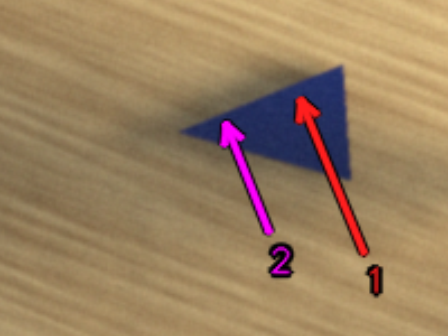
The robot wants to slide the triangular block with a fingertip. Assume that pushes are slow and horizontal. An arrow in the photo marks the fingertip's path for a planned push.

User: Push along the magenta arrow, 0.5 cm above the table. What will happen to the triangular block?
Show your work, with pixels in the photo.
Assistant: The push goes from [269, 231] to [226, 124].
In the photo, it goes mostly up.
The center of mass is at [290, 126].
The push's line passes left of the center of mass.
Pushing up, left of the center of mass, turns it clockwise.
Answer: It slides, and turns clockwise by about 30° (seen from above).
